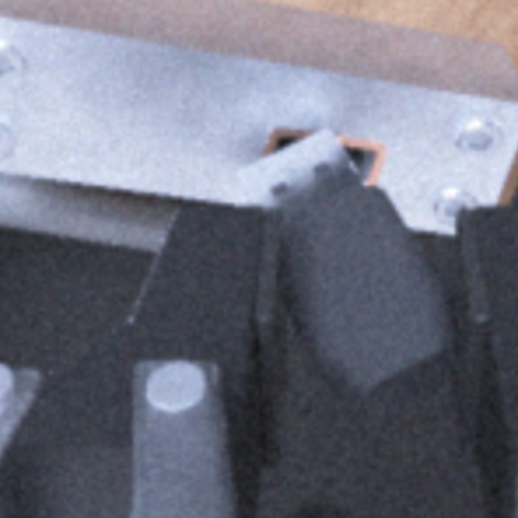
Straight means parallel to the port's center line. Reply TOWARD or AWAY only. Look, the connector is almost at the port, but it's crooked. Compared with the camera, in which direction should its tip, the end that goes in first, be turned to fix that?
AWAY
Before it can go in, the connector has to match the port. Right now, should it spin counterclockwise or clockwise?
clockwise
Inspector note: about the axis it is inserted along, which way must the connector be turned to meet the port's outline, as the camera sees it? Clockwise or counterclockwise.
clockwise
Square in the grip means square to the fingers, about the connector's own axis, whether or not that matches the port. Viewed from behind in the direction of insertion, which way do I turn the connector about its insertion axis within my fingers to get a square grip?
Clockwise
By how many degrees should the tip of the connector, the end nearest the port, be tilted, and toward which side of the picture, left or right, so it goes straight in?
16° to the right
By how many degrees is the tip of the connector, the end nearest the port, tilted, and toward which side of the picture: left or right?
16° to the left
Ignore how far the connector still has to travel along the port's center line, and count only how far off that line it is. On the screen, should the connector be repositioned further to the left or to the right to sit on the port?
It should be repositioned further to the right.
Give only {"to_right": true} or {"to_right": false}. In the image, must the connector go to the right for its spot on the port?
{"to_right": true}
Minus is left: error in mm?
-4.3 mm
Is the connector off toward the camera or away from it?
toward
